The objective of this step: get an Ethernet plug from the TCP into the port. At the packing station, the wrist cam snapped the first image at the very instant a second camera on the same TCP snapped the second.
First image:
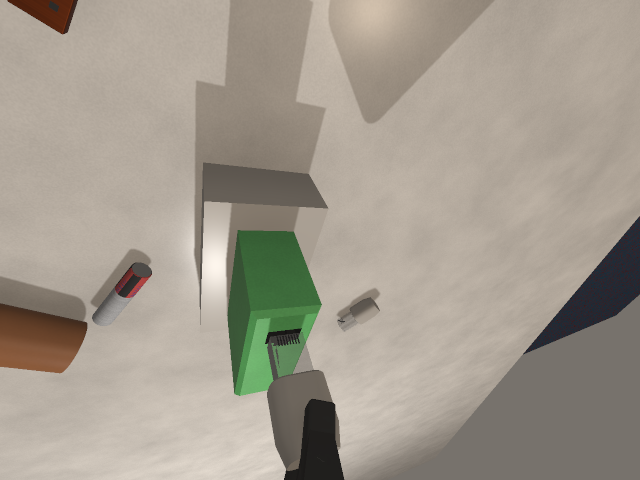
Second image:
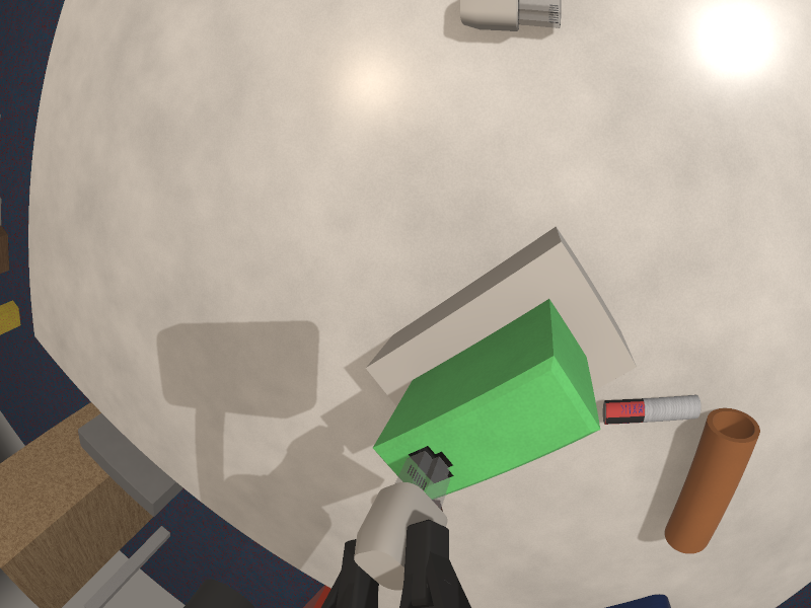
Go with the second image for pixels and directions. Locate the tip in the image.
(428, 468)
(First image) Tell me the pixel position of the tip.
(284, 339)
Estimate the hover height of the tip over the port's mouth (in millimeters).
1
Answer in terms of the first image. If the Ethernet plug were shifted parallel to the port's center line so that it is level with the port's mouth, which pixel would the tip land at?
(283, 335)
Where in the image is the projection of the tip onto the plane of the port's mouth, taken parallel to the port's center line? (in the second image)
(430, 465)
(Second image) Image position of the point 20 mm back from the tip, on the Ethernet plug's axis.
(407, 521)
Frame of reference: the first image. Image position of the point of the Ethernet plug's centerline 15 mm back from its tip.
(295, 382)
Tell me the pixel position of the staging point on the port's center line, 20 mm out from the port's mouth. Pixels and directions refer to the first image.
(297, 393)
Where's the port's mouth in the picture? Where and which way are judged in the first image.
(283, 336)
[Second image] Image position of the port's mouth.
(431, 465)
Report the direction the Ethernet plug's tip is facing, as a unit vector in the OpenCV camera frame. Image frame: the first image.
[-0.30, -0.64, 0.70]
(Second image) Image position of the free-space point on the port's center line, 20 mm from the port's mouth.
(410, 517)
